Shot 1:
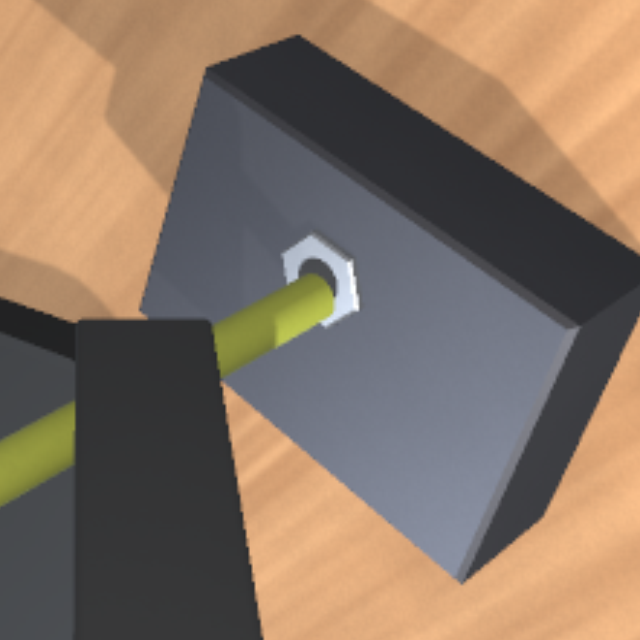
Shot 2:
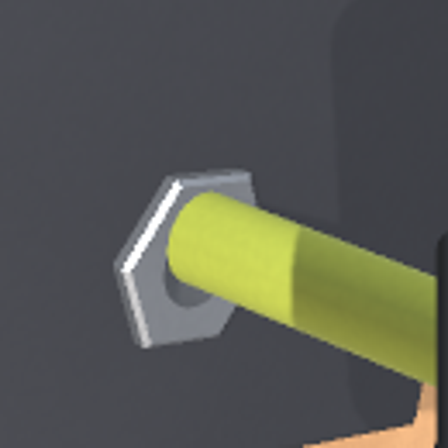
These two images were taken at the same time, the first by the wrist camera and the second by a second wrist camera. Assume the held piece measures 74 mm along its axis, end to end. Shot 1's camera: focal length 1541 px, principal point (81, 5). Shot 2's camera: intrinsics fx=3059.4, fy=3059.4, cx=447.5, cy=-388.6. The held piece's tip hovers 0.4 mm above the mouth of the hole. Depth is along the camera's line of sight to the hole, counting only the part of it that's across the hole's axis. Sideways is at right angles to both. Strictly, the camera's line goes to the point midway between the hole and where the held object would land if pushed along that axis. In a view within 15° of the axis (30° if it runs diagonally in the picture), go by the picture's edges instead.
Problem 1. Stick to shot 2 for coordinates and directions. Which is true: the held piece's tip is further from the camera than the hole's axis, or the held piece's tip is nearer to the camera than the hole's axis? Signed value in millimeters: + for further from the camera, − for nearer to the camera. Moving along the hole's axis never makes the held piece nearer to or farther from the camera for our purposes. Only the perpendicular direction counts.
-2
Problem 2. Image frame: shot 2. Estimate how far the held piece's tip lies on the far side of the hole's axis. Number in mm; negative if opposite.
-2
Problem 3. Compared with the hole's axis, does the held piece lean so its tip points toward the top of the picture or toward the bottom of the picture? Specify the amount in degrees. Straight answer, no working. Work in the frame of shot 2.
Down, 4 degrees
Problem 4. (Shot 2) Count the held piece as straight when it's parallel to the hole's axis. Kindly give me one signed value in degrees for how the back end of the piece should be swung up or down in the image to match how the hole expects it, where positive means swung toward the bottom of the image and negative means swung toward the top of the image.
+4°
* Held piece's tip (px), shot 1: (316, 296)
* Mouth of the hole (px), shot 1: (317, 281)
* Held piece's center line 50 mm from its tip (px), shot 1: (48, 446)
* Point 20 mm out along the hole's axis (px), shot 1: (225, 330)
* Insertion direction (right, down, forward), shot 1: [0.72, -0.21, 0.67]
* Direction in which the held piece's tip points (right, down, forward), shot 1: [0.75, -0.25, 0.62]
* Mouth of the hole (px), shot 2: (200, 261)
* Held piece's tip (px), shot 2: (201, 237)
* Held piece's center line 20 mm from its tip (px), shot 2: (407, 320)
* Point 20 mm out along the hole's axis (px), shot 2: (396, 364)
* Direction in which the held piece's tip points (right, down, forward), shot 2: [-0.75, -0.15, 0.65]
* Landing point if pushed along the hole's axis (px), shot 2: (198, 235)
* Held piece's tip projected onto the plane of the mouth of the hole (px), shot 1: (318, 295)
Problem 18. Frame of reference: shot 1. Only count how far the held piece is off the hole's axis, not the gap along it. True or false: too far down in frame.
True
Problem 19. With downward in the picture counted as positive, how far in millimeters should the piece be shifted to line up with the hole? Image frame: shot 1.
-2 mm
